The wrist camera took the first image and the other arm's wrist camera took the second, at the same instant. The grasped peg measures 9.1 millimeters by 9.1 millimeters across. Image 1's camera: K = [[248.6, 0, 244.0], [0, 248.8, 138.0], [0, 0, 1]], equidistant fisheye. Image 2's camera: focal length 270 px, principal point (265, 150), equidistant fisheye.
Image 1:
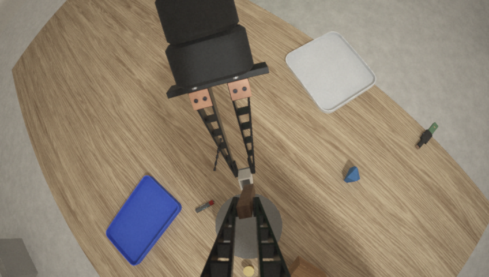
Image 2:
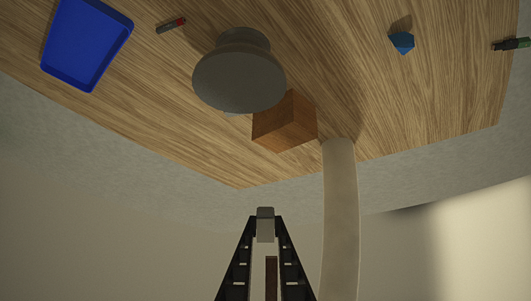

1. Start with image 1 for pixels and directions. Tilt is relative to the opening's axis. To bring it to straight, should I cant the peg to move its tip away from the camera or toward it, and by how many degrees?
Tip toward the camera, 19.2°
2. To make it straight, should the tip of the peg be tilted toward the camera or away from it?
The tip should be tilted 19.2° toward the camera.
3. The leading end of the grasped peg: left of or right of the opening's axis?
Right
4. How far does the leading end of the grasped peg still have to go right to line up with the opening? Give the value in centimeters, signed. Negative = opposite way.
-0.38
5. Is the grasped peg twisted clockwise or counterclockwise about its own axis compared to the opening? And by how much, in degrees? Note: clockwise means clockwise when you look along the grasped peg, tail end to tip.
Unclear from this view: probably between 11.0° clockwise and 20.0° counterclockwise. I'd look again from closer, or from another side.
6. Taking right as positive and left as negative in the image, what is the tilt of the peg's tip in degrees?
4.1°
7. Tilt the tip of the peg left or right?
Left
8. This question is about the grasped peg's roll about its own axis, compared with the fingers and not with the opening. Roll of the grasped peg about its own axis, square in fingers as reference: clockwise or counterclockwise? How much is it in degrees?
Unclear from this view: somewhere between 8.0° counterclockwise and 39.0° counterclockwise. A closer look or another angle would help.
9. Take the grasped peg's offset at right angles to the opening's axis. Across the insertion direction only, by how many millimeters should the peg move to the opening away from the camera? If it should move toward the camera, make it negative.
+3.5 mm
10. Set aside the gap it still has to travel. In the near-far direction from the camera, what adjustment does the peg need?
Move it farther from the camera.
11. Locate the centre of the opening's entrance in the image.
(245, 183)
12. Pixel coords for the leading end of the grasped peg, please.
(249, 188)
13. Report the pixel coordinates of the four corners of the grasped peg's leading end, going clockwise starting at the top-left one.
(244, 185), (253, 183), (255, 192), (246, 194)
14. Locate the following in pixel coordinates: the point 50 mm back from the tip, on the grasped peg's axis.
(245, 204)
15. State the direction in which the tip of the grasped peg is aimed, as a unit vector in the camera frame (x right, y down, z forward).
[0.08, -0.04, 1.00]
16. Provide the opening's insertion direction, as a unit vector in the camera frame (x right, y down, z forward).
[0.00, -0.37, 0.93]
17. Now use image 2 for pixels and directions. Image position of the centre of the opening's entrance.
(265, 238)
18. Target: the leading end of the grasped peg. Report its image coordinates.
(271, 257)
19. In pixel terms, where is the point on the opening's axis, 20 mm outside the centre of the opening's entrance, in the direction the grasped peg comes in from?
(265, 260)
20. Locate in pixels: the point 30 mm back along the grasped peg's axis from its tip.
(271, 293)
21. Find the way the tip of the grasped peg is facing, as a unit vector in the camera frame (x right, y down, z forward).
[0.00, -0.99, 0.17]
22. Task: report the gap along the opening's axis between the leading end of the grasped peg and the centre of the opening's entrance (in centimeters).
1.48 cm
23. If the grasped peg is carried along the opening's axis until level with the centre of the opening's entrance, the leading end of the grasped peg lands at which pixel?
(271, 240)
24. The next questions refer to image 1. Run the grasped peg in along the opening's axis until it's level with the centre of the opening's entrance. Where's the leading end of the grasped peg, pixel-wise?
(249, 180)
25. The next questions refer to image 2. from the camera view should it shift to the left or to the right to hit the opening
to the left
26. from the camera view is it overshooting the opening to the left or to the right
to the right
